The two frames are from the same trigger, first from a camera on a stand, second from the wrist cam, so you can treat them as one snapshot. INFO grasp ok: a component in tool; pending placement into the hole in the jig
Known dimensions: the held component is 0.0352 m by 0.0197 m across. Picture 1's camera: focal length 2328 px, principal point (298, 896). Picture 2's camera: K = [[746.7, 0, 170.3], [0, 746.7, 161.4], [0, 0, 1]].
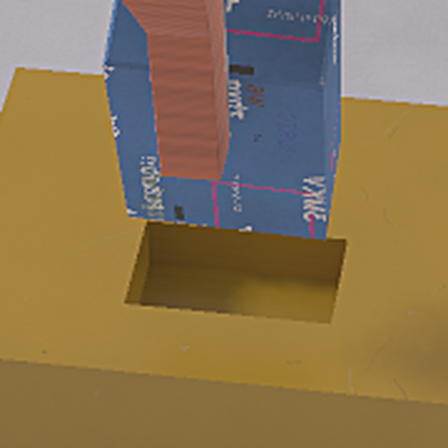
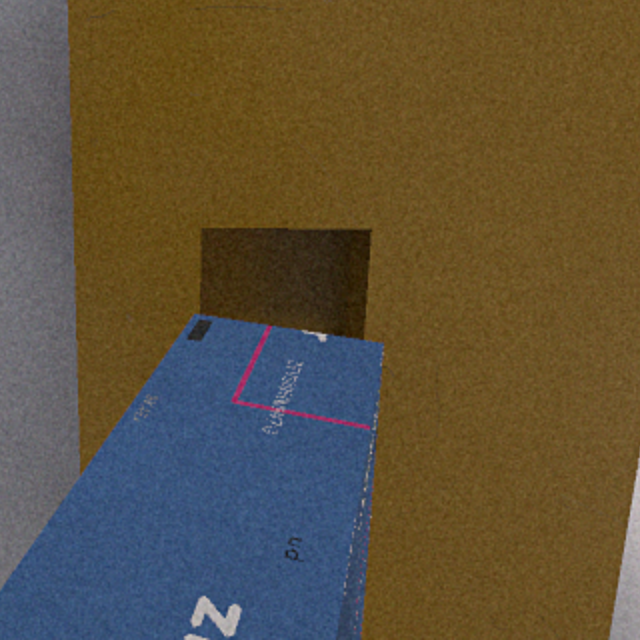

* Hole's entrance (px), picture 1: (237, 271)
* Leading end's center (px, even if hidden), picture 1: (234, 180)
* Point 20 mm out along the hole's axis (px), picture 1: (234, 184)
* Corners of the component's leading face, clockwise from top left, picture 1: (148, 124), (336, 145), (322, 237), (132, 215)
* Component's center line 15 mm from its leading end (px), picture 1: (231, 133)
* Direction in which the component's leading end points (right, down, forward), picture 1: [0.02, 0.24, 0.97]
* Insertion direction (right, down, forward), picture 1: [0.01, 0.55, 0.83]
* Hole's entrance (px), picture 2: (281, 358)
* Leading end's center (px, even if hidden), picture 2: (281, 469)
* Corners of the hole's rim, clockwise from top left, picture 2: (201, 228), (371, 228), (354, 478), (197, 477)
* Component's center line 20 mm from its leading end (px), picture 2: (234, 613)
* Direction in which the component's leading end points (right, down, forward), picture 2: [0.33, -0.25, 0.91]
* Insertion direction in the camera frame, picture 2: [0.00, -0.23, 0.97]
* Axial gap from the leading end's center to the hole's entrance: 23.8 mm
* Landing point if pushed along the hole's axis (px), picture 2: (256, 363)
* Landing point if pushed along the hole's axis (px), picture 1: (238, 284)
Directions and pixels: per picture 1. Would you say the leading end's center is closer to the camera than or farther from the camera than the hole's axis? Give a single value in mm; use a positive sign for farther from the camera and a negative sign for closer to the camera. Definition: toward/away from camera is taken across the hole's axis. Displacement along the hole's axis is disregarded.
-3.5
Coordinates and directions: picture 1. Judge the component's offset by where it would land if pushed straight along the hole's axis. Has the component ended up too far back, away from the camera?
No
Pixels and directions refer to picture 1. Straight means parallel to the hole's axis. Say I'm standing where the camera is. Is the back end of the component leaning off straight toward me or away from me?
Toward
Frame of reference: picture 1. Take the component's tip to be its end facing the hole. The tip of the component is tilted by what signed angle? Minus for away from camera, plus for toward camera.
-19.6°
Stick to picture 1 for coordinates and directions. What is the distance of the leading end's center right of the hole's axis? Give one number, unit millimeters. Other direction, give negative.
0.2
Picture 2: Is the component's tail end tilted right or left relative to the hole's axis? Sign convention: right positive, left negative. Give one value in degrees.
-19.4
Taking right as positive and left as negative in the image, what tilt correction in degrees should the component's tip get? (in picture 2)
-19.4°
